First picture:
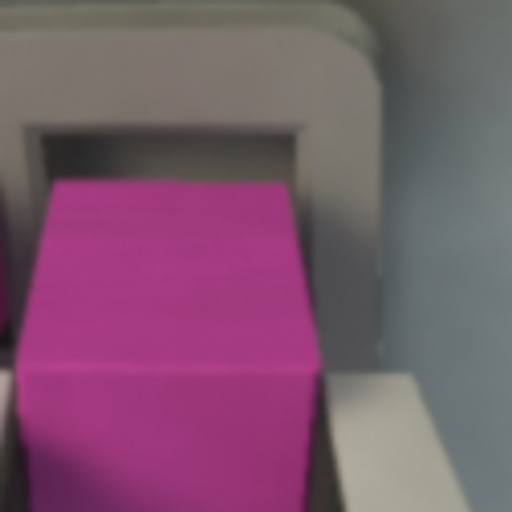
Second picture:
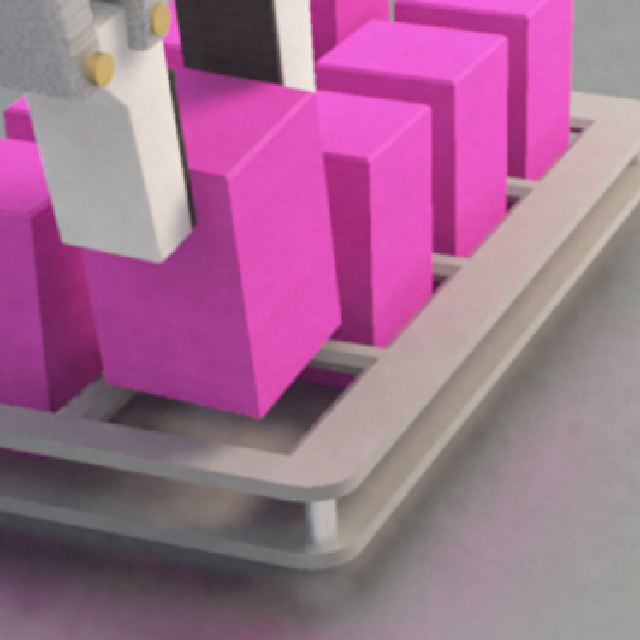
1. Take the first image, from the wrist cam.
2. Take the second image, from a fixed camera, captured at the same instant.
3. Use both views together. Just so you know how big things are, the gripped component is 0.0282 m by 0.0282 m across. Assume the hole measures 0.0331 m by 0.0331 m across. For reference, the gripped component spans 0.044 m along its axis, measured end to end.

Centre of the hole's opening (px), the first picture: (172, 255)
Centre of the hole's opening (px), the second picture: (233, 387)
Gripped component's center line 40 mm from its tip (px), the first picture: (167, 465)
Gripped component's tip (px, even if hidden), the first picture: (168, 281)
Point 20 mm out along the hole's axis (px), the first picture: (144, 331)

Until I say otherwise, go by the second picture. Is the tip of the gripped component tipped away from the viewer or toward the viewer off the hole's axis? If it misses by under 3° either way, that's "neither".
Away

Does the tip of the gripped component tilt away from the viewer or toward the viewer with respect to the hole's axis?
Away

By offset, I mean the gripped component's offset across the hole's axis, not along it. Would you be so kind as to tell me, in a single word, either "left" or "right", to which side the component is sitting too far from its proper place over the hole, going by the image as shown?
left
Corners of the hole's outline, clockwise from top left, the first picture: (37, 138), (295, 138), (300, 366), (63, 359)
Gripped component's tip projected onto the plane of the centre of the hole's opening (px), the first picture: (176, 261)
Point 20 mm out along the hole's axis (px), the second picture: (227, 275)

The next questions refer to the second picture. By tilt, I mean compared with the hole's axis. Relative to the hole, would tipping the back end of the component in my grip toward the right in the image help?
Yes

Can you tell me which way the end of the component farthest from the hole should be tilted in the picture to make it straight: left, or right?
Right

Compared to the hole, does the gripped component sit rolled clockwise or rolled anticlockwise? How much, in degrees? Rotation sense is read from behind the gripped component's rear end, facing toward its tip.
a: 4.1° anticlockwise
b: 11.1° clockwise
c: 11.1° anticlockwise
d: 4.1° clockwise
d

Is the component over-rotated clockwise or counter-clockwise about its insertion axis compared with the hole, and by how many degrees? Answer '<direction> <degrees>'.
clockwise 4.1
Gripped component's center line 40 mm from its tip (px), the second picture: (194, 141)
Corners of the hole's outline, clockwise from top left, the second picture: (95, 414), (187, 331), (364, 360), (284, 448)
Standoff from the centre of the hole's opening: 6 mm
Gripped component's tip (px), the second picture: (225, 355)
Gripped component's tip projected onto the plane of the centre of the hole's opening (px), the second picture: (227, 387)

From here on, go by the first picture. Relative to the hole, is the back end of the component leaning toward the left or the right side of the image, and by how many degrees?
Toward the right side, 8.8 degrees

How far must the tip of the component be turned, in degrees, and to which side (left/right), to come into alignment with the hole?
8.8 degrees, right
